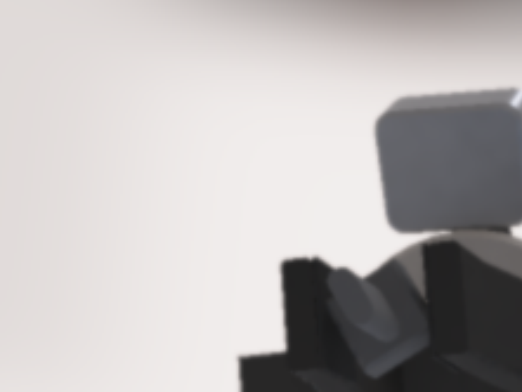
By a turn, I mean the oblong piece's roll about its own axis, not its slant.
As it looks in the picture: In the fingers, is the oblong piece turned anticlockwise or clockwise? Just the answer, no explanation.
Anticlockwise
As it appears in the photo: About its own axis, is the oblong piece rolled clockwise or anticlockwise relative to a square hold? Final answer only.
Anticlockwise
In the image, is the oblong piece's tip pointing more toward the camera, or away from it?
Toward
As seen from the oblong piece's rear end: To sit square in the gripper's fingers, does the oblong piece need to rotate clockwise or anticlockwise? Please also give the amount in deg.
26 degrees anticlockwise
